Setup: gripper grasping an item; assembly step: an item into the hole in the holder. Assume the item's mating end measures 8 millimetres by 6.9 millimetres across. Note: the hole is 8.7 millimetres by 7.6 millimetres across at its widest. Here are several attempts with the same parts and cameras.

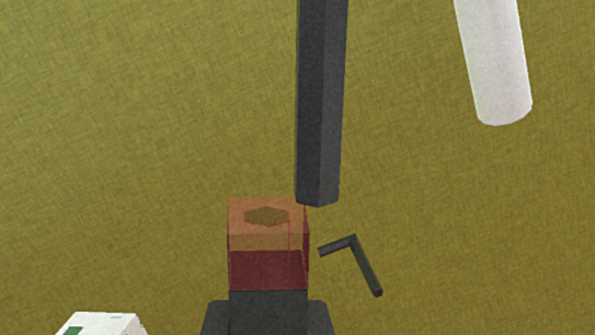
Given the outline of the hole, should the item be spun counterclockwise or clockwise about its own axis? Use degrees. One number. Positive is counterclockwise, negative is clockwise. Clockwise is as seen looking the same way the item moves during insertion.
-3

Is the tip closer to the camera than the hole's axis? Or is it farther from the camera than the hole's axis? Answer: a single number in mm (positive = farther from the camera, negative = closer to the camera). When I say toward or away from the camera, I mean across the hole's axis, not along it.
-4.2

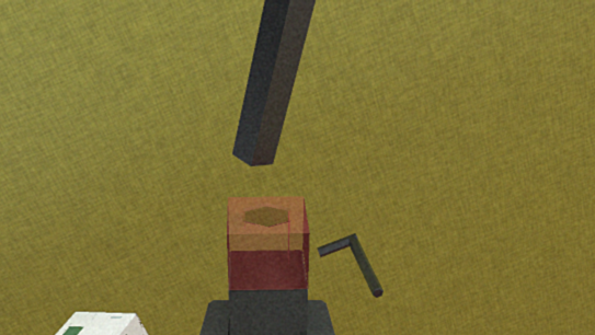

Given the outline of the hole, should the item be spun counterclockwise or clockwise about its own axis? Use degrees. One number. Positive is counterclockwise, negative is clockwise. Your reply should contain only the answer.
7

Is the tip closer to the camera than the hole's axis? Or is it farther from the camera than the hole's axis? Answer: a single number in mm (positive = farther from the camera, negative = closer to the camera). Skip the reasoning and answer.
1.4

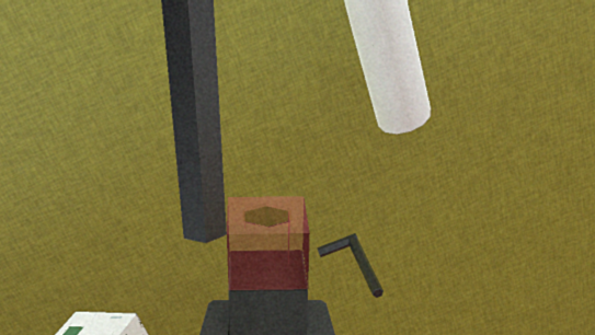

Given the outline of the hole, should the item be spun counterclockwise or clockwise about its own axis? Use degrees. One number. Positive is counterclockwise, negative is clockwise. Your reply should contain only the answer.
-6

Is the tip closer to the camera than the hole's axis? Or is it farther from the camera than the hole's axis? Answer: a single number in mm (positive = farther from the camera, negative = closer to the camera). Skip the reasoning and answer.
-7.4

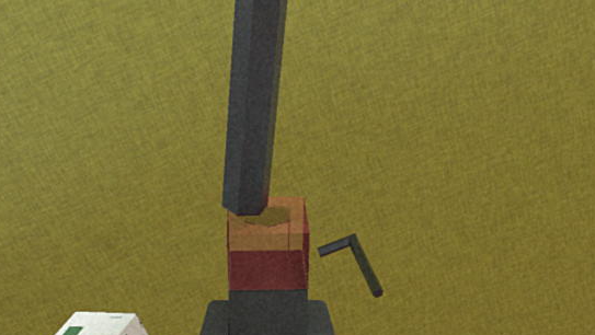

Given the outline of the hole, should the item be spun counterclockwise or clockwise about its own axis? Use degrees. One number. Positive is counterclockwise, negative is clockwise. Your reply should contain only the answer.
19

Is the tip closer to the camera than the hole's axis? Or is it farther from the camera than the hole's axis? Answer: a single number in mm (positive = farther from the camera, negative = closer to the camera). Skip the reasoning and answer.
-0.2

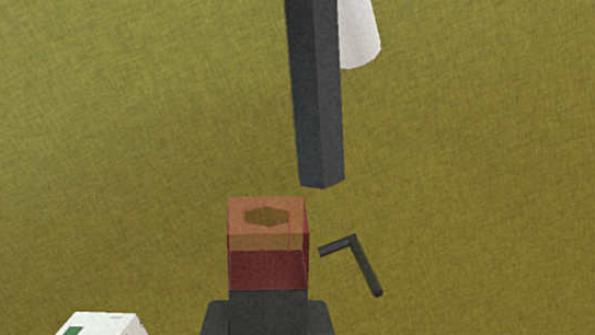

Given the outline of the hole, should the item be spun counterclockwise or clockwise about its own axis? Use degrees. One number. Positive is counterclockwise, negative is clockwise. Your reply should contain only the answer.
-2

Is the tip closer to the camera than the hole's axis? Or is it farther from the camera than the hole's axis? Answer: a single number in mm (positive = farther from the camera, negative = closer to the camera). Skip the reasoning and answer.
-9.4

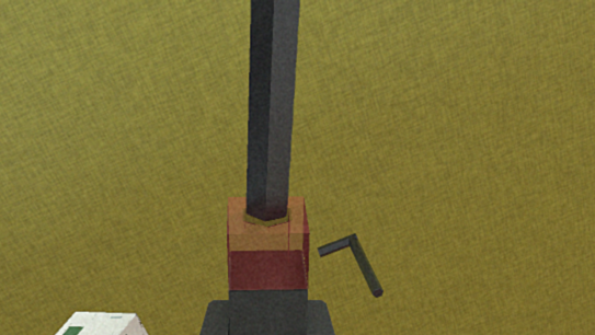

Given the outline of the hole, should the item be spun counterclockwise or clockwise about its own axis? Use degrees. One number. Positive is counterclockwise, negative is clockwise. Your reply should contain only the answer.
6

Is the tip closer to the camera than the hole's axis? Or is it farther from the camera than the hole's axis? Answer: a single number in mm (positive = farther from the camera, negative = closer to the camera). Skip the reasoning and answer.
0.2

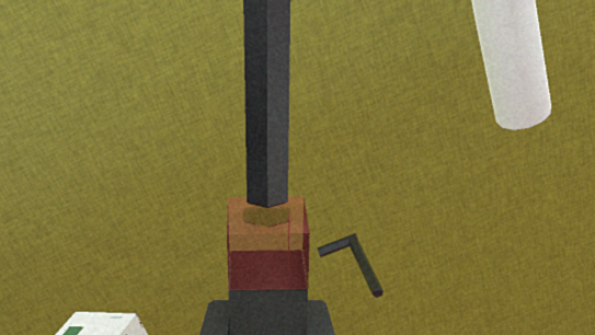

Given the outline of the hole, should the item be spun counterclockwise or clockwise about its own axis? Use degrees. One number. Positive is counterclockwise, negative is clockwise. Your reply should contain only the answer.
0

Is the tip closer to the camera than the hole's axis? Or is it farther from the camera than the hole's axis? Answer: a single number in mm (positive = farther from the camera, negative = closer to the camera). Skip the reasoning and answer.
0.0

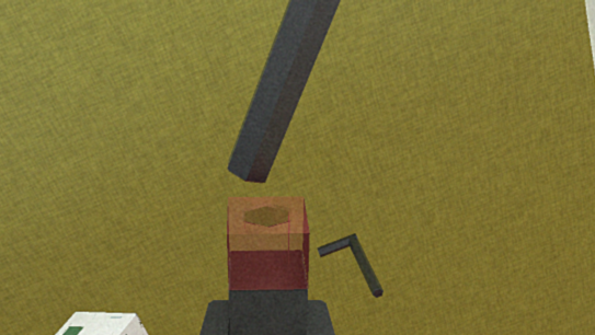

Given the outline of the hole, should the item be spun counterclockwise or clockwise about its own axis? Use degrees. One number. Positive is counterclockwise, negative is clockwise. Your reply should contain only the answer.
2

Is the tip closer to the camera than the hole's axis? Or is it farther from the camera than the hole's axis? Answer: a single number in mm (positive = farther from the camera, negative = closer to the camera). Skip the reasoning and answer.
4.6
